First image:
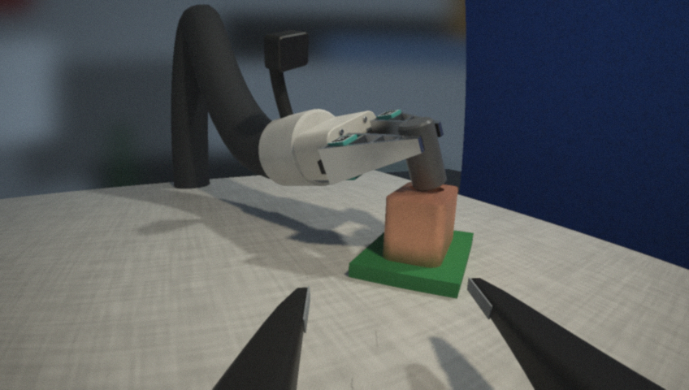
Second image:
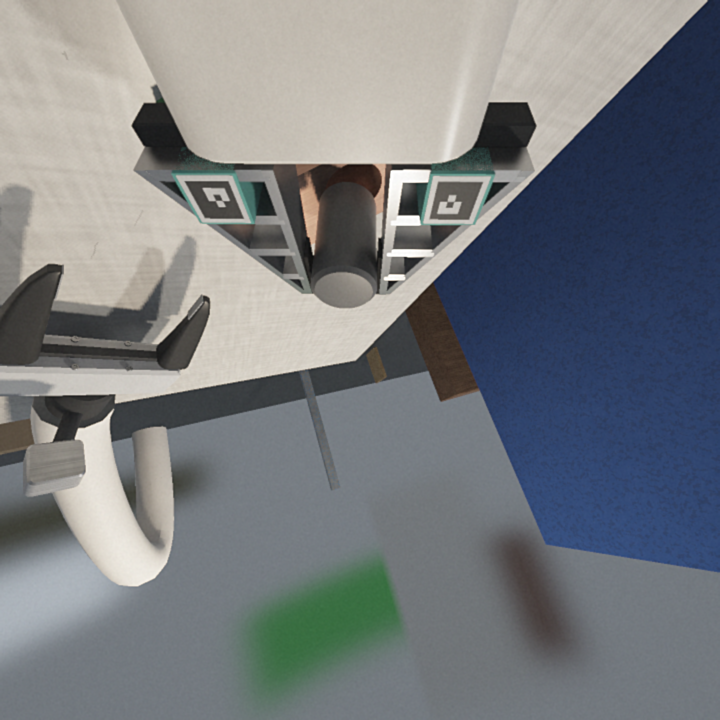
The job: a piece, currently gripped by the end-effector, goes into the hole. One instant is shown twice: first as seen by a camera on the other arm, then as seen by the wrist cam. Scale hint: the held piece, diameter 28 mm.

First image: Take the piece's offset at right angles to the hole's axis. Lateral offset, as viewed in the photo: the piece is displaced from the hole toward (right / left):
Right
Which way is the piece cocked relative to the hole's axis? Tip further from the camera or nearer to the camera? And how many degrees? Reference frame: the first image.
Further, 13°
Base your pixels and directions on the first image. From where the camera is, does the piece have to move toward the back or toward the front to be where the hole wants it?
back
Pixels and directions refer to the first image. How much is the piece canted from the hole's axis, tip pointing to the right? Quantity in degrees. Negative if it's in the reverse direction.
16
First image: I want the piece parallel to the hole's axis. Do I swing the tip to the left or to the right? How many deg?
Left, 16°
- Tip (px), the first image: (430, 184)
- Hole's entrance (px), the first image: (426, 188)
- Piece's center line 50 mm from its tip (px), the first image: (415, 124)
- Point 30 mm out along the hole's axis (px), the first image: (429, 151)
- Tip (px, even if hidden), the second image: (347, 206)
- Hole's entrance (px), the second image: (353, 188)
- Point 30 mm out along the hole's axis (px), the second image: (373, 239)
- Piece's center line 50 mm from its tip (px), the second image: (344, 288)
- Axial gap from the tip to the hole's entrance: 4.7 mm
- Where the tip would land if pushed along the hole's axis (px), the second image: (345, 198)
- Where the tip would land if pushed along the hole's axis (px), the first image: (429, 190)
